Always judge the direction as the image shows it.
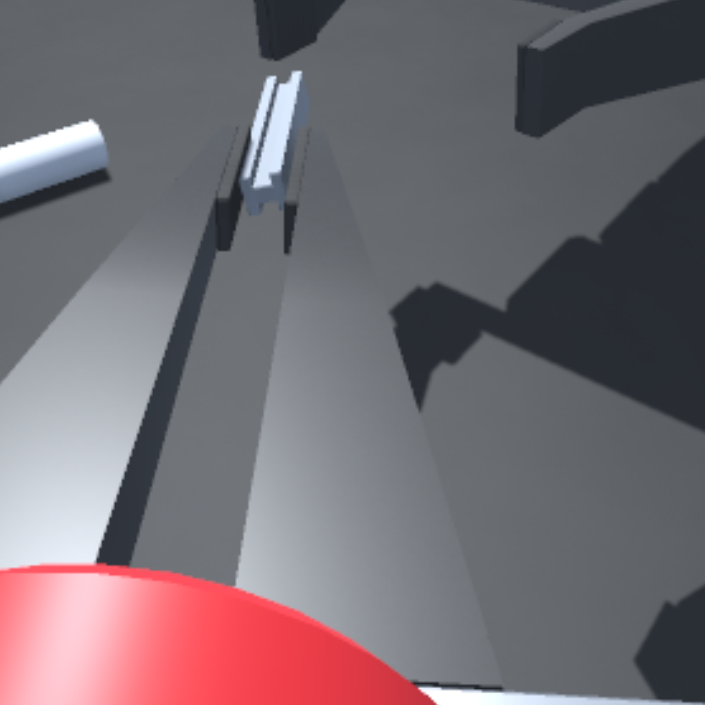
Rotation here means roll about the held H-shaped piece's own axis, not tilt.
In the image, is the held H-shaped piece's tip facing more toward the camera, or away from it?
away

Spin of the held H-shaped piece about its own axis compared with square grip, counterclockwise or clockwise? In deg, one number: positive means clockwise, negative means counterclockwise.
-15

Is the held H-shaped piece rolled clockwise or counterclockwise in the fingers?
counterclockwise
